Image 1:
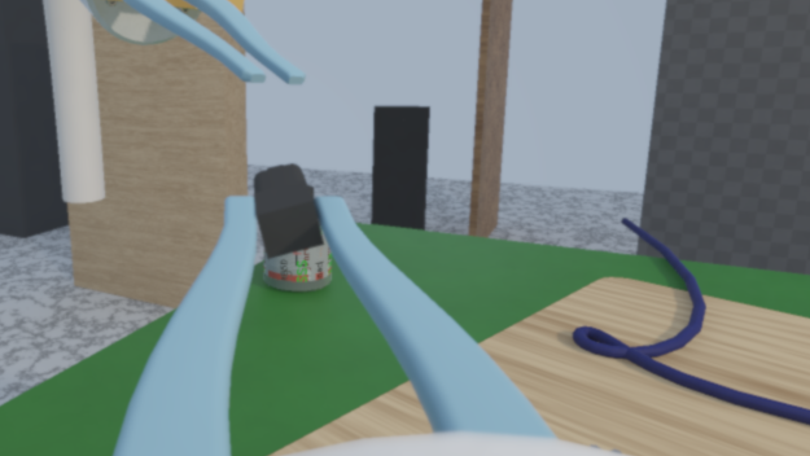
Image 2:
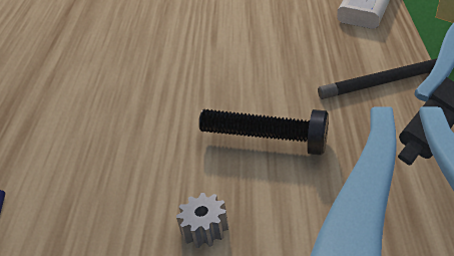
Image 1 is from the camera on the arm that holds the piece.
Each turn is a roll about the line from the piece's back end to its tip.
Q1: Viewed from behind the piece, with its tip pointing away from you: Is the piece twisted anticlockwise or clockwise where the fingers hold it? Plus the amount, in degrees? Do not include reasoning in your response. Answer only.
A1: 16° anticlockwise

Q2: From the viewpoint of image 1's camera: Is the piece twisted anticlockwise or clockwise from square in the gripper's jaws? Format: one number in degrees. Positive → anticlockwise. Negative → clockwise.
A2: 16

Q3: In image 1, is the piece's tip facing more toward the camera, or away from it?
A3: Away

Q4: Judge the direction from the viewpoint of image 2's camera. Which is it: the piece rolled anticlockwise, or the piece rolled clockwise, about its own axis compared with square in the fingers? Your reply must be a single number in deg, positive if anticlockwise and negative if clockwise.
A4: -16
